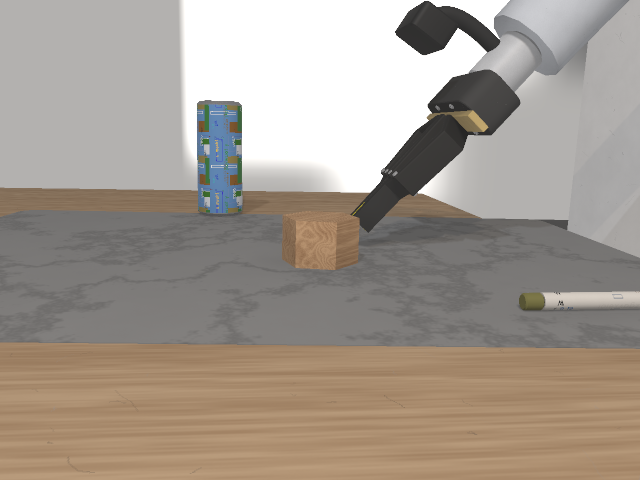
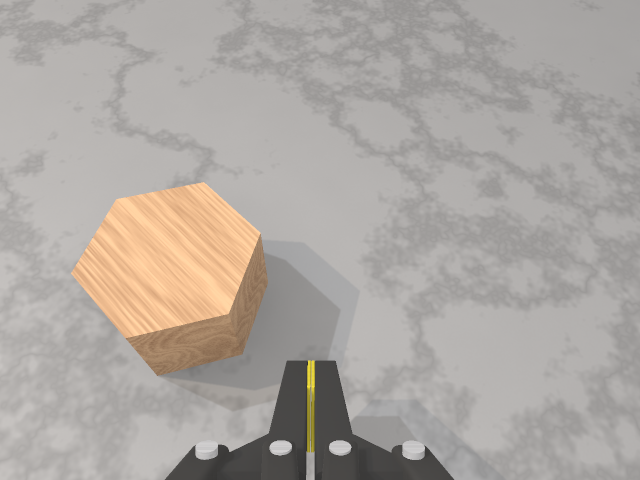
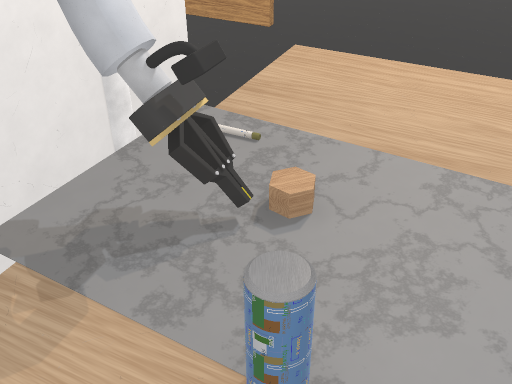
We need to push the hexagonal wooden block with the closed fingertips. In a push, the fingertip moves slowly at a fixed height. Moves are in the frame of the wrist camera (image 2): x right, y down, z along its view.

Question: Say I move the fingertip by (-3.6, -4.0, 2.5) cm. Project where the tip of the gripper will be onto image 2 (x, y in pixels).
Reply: (211, 257)

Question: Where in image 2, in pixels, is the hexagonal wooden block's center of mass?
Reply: (180, 278)

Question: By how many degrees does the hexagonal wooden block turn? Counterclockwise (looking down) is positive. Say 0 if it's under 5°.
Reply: 19

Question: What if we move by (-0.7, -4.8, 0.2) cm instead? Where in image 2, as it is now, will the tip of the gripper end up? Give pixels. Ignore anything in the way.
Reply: (290, 237)

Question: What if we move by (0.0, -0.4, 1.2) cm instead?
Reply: (311, 366)
